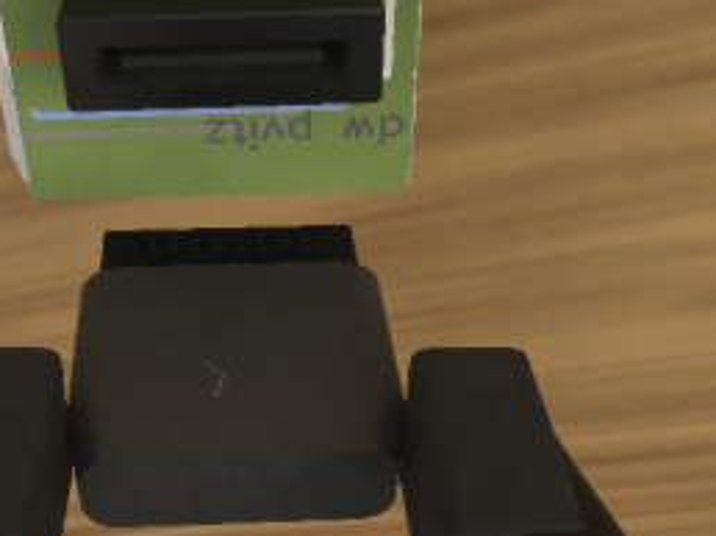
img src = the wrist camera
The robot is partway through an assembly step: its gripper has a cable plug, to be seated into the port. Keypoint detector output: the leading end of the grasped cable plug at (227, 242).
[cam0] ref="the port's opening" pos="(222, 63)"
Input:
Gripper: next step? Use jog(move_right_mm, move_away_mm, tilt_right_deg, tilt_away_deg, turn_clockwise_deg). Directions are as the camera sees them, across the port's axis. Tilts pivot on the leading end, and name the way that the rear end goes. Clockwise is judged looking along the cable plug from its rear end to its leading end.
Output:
jog(-0.7, -17.3, -2, 1, -2)
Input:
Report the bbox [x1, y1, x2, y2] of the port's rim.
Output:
[91, 39, 351, 87]
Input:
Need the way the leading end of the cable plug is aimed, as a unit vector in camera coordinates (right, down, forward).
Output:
[-0.04, -0.50, 0.87]
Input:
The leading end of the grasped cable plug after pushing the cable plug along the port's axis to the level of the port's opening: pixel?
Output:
(228, 199)
